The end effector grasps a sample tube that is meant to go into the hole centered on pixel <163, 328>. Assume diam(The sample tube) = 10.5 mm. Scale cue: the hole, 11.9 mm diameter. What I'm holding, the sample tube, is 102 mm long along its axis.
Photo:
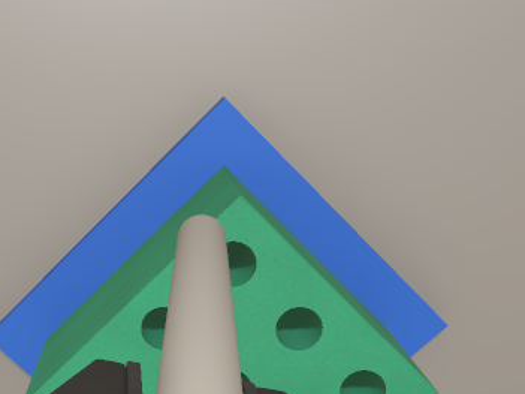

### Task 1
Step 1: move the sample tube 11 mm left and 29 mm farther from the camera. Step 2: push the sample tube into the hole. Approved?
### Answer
Not yet. Tilt the sample tube's tail end 3° right, pivoting on its tip. Then make that move, and guide it straight in.

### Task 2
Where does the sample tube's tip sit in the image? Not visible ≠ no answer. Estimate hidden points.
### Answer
[201, 237]

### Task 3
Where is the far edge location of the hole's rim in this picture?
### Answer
[166, 349]

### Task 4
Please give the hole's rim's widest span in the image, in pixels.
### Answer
46 px

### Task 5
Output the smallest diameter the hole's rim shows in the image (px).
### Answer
43 px

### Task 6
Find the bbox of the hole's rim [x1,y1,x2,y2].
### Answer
[141, 307, 186, 349]

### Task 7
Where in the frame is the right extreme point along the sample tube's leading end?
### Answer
[223, 235]

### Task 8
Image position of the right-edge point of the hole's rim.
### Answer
[186, 326]

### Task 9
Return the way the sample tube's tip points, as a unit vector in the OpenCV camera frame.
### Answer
[0.11, -0.27, 0.96]

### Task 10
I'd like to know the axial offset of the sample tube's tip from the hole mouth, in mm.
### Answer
20 mm

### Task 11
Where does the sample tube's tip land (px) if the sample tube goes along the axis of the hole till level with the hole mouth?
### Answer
[196, 216]

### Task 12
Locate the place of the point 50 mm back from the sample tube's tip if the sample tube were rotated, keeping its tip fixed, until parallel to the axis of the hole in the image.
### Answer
[220, 317]

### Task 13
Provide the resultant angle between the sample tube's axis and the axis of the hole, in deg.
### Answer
3°
